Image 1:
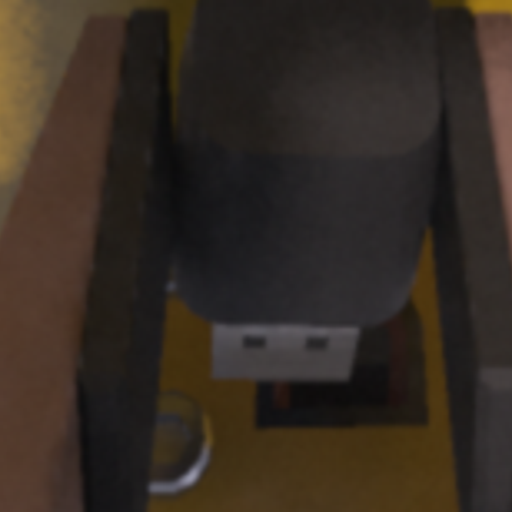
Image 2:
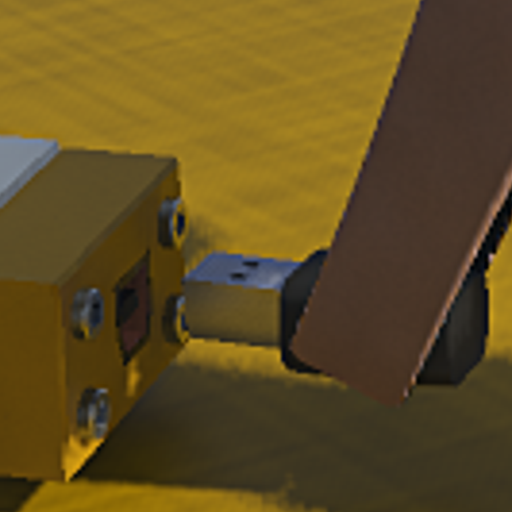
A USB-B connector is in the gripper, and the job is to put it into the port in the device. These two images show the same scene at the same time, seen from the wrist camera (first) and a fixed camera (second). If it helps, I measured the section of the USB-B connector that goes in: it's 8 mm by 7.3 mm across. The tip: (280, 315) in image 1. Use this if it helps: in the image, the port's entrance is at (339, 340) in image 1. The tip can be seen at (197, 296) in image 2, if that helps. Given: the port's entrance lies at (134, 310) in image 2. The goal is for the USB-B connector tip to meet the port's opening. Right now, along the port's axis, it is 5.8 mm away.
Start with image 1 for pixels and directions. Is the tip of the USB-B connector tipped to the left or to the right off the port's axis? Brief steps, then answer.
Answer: Tip at (280, 315)
30 mm back along its center line: (314, 63)
If it were straight, that would be at (273, 60)
The difference has a component of 41.0 px to the right
At about 20.6 px/mm, that's 41.0 / 20.6 = 2.0 mm
Its back end leans asin(2.0 / 30) = 4° that way, so its tip points to the left
Final answer: left

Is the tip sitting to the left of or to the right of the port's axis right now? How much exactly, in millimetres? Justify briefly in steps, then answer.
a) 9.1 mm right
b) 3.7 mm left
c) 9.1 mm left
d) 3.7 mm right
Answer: Tip at (280, 315), port at (339, 340)
Gap along the axis ≈ 5.8 mm
Pushed straight in, it lands at (281, 353)
Its miss has a component of 58.6 px to the left
Scale that way ≈ 15.95 px/mm
Offset = 58.6 / 15.95 = 3.7 mm
Final answer: b

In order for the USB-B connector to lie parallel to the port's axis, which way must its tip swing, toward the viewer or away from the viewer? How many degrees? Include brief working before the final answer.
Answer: If it were straight, the USB-B connector would be seen about 21° from end-on
It's seen about 21° from end-on
Its back end leans 21 - 21 = 0°
Final answer: 0 deg

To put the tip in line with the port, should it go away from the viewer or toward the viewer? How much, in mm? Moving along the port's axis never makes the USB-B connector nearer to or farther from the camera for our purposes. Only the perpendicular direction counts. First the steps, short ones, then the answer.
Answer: Image 1: tip at (280, 315), port at (339, 340)
Image 2: tip at (197, 296), port at (134, 310)
Let g be the gap along the axis, d the offset away from image 1's camera, and s the offset to the right in image 1
s ≈ -3.7 mm
In image 1 it looks 1.2 mm out along the axis: 0.35 g + 0.94 d + 0.04 s = 1.2
In image 2 it looks 6.5 mm out along the axis: 0.94 g + 0.14 d - 0.31 s = 6.5
Solving: g = 5.8 mm, d = -0.7 mm
Final answer: away, 0.7 mm

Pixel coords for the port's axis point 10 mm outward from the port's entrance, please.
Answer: (341, 272)

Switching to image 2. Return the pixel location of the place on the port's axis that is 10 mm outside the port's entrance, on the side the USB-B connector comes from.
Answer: (222, 319)

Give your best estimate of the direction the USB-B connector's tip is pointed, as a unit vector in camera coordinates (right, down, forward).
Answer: [-0.91, -0.14, 0.39]

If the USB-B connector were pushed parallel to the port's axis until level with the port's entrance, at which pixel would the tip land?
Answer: (145, 291)

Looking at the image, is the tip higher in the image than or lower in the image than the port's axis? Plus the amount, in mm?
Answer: higher, 2.2 mm

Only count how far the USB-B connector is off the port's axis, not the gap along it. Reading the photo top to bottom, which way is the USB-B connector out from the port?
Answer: Toward the top
